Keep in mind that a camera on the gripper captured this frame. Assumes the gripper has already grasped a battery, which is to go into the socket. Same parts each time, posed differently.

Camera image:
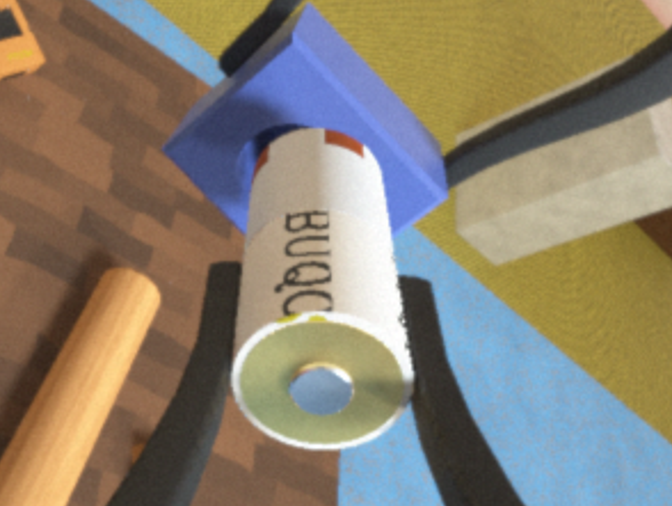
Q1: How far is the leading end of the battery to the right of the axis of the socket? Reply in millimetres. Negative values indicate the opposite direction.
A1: 4.7
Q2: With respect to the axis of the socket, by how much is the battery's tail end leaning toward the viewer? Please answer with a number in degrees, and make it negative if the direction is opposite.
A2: -8

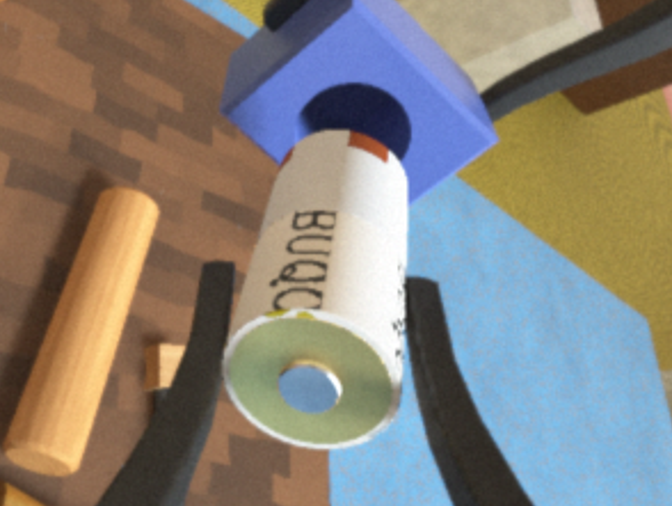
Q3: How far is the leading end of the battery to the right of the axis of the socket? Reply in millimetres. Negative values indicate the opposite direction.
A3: -3.4
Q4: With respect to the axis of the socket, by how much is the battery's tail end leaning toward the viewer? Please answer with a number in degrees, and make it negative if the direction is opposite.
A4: 1
